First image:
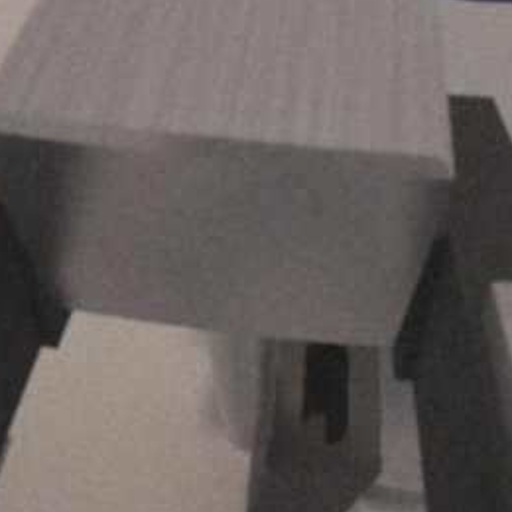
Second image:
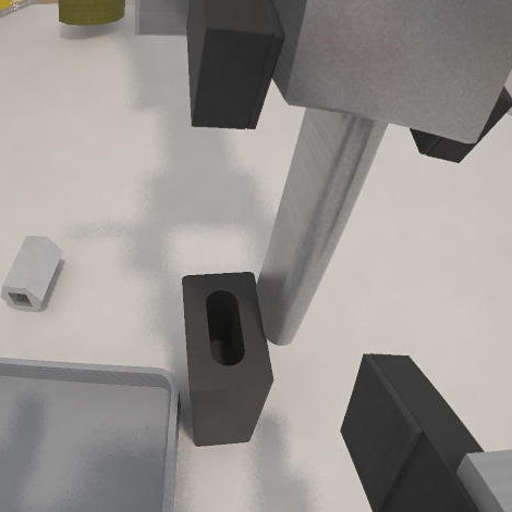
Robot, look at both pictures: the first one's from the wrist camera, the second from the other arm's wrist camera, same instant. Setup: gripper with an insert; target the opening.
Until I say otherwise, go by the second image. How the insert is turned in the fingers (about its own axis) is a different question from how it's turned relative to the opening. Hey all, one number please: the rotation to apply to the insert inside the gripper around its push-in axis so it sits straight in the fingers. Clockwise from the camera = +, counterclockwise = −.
-2°
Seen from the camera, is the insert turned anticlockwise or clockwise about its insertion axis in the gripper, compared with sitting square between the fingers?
Clockwise
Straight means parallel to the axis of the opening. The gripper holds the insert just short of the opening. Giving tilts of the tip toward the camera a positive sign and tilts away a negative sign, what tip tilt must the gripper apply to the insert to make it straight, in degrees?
-5°
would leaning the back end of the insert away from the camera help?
no
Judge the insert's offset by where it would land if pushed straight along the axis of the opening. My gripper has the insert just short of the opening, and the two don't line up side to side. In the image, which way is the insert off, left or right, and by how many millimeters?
Right, 12.6 mm
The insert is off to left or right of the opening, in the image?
Right
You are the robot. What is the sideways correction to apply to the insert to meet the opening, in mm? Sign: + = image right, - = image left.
-12.6 mm
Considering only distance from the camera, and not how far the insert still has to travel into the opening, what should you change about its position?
Move it closer to the camera
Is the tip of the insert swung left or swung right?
It's swung left.
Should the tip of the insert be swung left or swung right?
It should be swung right.
